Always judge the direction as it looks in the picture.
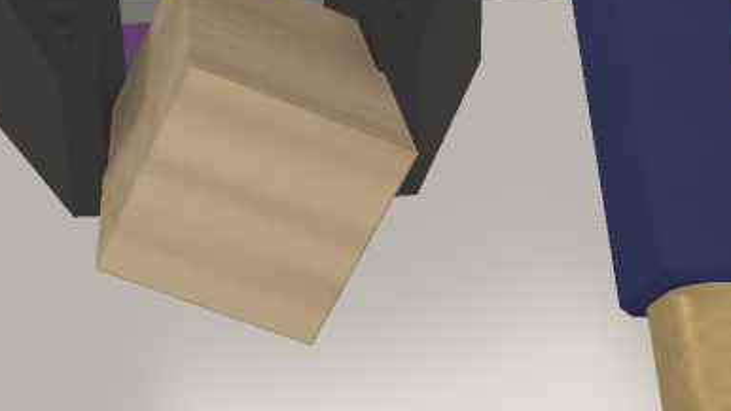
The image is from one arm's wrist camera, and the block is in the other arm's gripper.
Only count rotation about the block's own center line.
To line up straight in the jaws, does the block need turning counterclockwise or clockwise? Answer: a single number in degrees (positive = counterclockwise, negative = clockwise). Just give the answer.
27
